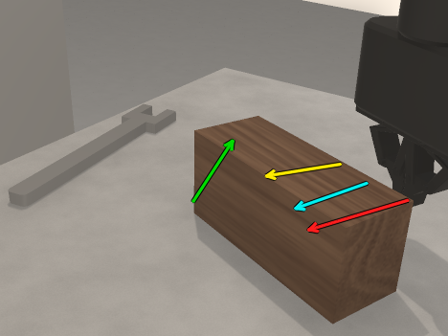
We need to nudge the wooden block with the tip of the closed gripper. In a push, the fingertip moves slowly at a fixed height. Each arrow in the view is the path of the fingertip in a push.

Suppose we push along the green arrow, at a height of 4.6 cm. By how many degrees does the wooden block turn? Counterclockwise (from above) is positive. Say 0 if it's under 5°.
-25

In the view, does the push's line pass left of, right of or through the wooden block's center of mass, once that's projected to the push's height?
Left of it

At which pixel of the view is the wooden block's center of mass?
(291, 207)

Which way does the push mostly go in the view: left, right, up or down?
up
